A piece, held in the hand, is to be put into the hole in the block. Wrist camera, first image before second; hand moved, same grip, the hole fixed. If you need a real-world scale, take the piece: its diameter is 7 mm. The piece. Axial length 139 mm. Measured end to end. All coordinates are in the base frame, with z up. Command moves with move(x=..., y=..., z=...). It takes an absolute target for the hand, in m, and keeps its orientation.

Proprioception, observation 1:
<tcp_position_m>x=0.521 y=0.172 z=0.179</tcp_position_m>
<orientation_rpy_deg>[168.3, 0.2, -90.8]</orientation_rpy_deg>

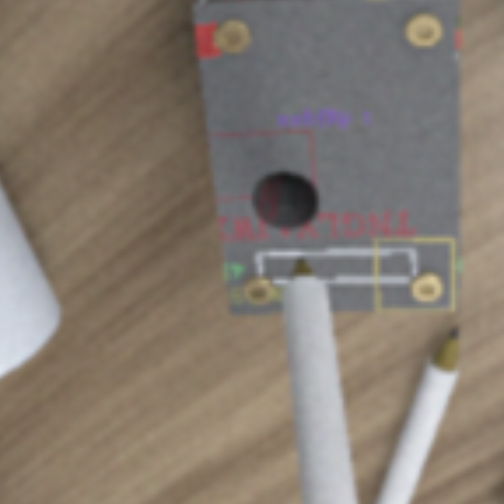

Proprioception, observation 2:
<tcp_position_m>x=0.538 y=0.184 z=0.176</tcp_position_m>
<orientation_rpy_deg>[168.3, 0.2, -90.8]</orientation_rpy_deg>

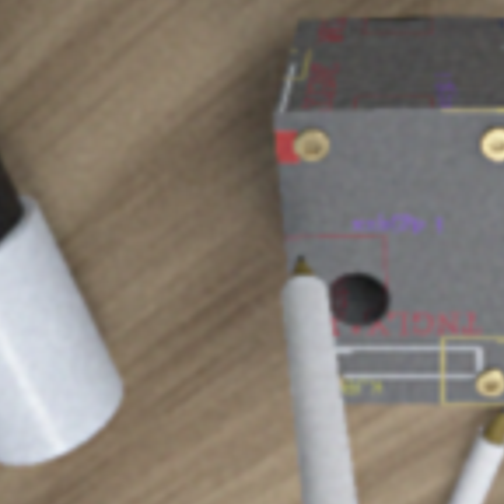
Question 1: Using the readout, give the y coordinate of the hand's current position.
0.184 m
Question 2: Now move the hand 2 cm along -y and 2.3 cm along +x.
move(x=0.561, y=0.164, z=0.176)
